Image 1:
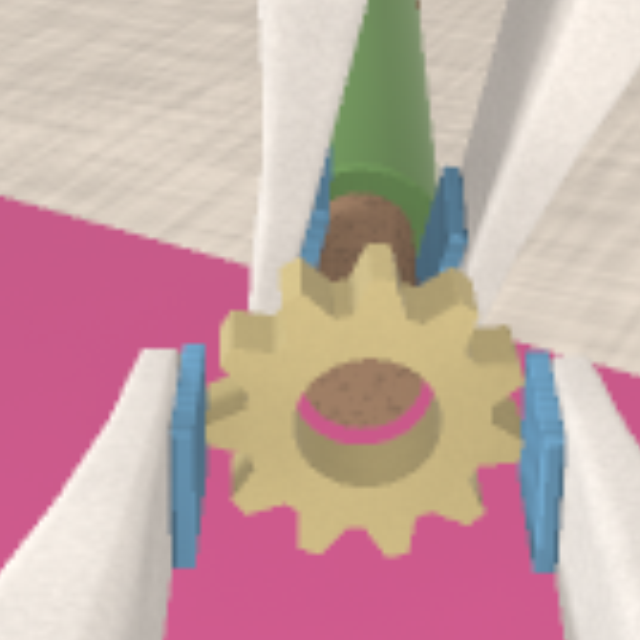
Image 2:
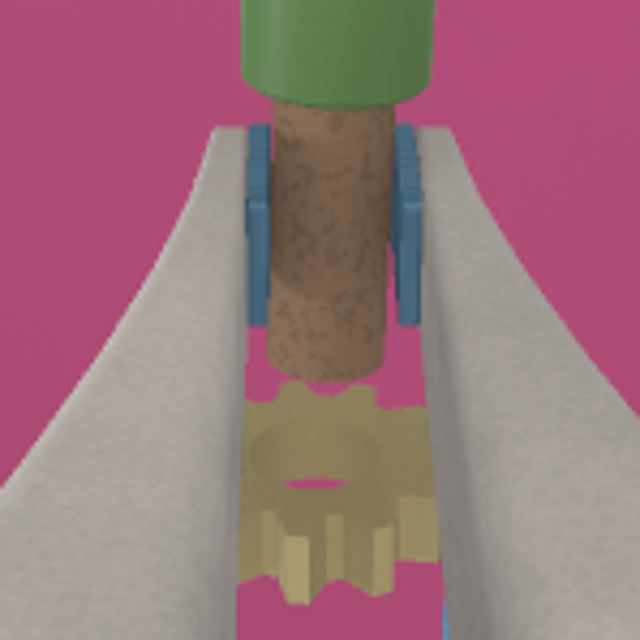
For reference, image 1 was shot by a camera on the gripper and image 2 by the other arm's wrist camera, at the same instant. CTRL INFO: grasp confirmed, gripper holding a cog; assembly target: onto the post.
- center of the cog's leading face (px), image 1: (363, 383)
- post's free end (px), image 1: (362, 375)
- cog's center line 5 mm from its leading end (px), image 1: (366, 411)
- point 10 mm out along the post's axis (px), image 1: (363, 428)
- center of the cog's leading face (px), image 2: (314, 452)
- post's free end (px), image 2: (325, 353)
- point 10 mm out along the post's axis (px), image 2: (322, 438)
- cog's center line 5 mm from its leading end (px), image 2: (315, 495)
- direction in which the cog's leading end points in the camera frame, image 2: [-0.01, -0.98, -0.22]
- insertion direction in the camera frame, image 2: [0.03, -0.97, -0.23]
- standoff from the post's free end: 9 mm
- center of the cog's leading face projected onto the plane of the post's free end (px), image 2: (317, 373)
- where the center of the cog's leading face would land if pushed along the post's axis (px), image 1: (362, 337)
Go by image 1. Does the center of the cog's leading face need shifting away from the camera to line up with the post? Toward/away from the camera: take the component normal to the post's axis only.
yes
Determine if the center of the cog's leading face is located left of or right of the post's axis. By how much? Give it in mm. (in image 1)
0 mm
